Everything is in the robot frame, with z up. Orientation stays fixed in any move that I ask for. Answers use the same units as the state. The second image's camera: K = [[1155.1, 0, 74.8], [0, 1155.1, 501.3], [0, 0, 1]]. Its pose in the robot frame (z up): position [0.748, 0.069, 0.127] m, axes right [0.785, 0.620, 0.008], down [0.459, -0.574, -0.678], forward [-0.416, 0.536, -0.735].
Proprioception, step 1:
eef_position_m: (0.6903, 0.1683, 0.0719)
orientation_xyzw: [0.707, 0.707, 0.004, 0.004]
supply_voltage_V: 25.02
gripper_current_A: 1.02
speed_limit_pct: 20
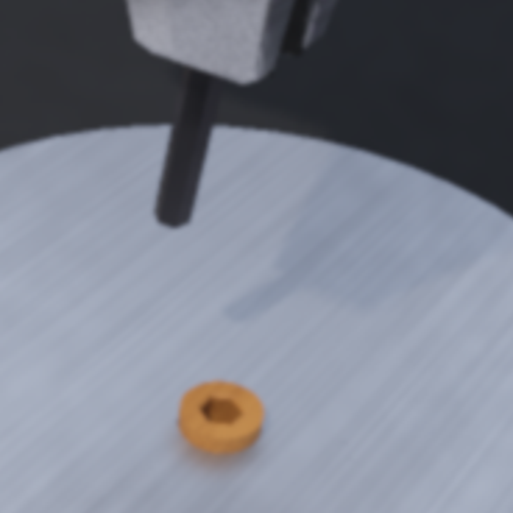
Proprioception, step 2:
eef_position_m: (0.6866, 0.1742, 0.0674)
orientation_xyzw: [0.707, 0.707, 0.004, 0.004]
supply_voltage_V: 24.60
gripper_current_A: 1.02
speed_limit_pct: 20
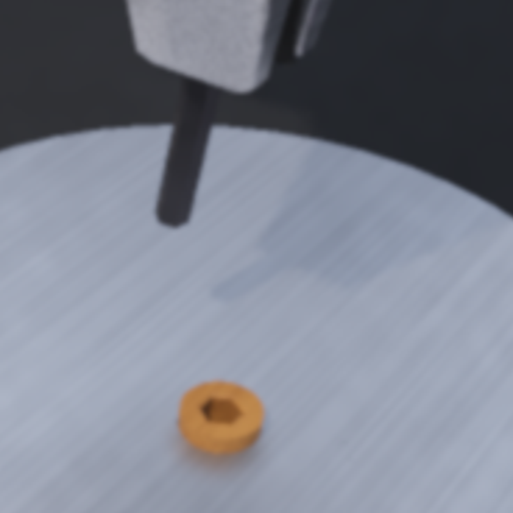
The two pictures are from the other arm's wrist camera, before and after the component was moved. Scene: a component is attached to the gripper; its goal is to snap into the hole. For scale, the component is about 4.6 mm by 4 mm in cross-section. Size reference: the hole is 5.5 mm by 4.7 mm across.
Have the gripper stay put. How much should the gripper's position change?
(0.0000, 0.0000, 0.0000)
